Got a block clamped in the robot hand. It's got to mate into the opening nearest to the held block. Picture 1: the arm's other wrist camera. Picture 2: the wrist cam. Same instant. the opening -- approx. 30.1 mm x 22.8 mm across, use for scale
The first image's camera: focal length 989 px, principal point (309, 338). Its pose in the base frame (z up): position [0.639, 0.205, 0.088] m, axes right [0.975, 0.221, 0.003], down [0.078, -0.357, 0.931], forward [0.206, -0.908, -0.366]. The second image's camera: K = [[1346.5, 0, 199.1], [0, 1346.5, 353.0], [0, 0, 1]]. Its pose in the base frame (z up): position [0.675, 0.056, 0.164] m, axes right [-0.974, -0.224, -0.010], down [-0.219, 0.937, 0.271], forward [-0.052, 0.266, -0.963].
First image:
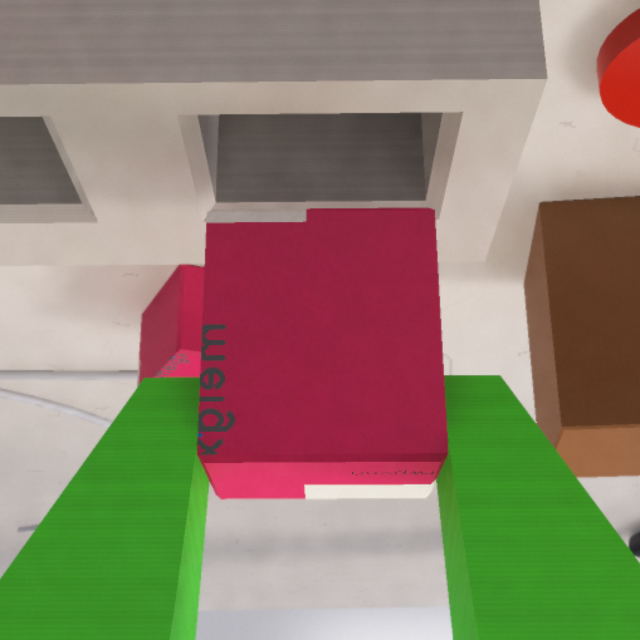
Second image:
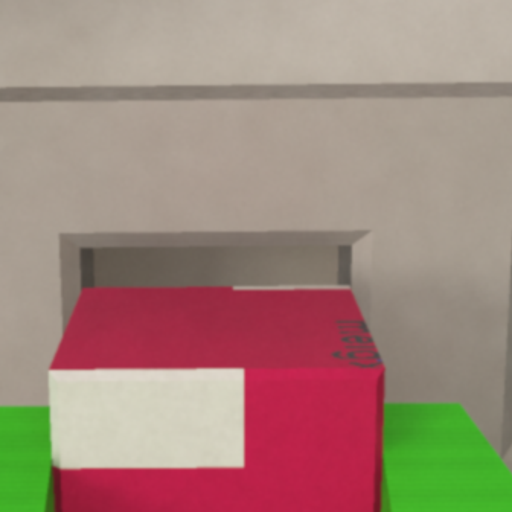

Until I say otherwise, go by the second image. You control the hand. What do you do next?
It's lined up and straight, so push it straight in.
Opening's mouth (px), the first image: (320, 172)
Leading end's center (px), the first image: (320, 243)
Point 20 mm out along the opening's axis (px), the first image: (321, 311)
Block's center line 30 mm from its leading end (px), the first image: (322, 473)
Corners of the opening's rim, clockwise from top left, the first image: (195, 124), (444, 121), (426, 212), (215, 214)
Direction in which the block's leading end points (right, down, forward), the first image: [0.00, -0.93, 0.37]
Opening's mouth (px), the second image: (216, 350)
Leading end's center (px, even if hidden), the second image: (216, 377)
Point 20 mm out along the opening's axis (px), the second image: (216, 406)
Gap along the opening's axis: 10.5 mm
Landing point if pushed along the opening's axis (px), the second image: (216, 350)
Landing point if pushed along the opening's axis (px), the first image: (320, 172)
